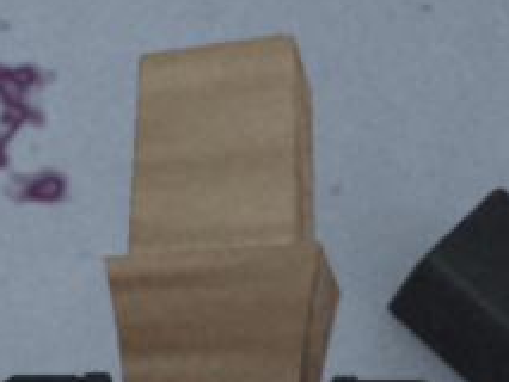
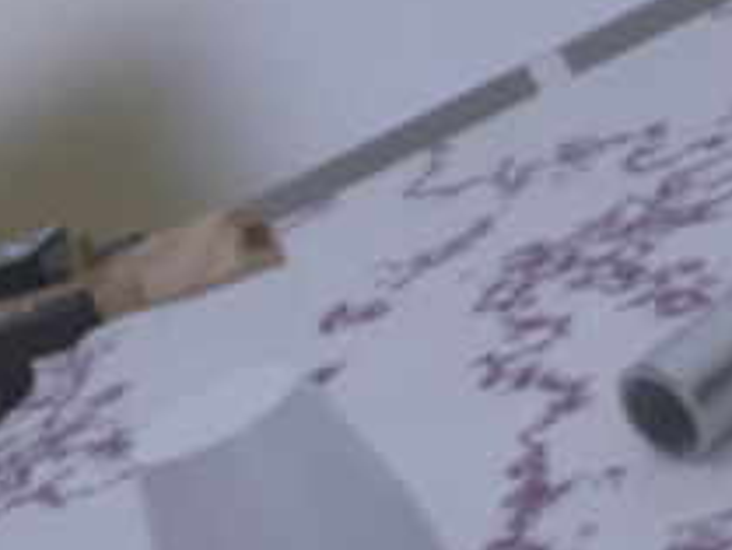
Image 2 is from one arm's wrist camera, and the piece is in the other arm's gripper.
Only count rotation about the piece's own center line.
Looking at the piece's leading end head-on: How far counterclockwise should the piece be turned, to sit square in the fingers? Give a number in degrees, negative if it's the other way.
+21
